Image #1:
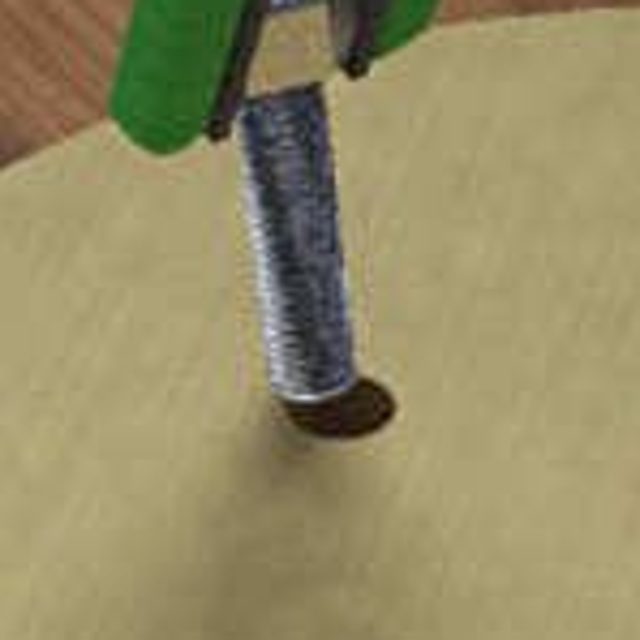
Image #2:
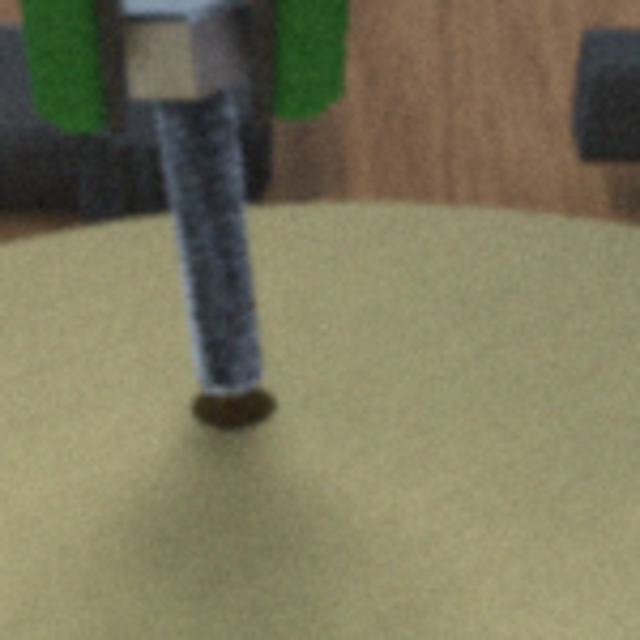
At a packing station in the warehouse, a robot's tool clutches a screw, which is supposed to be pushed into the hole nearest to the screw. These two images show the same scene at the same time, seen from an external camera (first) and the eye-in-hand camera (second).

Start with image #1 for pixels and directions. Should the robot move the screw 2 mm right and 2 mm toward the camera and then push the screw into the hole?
No. Tilt the screw's tail end 6.3° right, pivoting on its tip. Then make that move, and guide it straight in.
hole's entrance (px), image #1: (341, 406)
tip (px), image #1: (313, 375)
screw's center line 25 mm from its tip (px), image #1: (274, 55)
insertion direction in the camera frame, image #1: [0.02, 0.72, 0.69]
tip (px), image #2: (230, 379)
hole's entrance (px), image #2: (233, 406)
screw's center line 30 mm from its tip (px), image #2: (182, 13)
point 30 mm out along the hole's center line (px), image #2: (224, 47)
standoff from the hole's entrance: 1 mm
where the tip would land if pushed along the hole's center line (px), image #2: (230, 389)
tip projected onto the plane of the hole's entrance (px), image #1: (313, 387)
